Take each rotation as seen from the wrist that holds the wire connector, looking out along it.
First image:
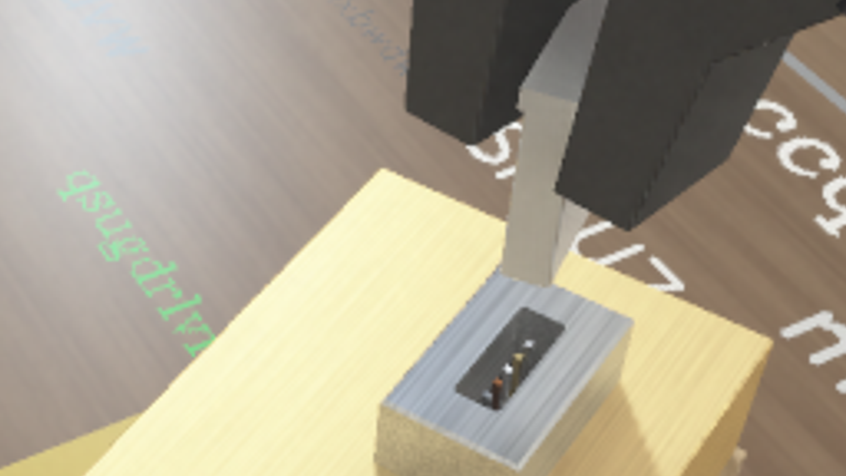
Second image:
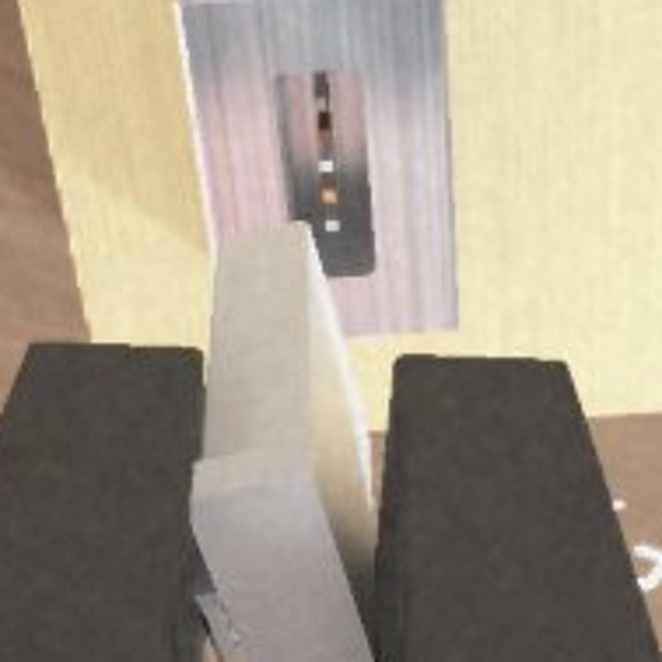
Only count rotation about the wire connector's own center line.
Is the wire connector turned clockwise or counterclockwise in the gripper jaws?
Counterclockwise
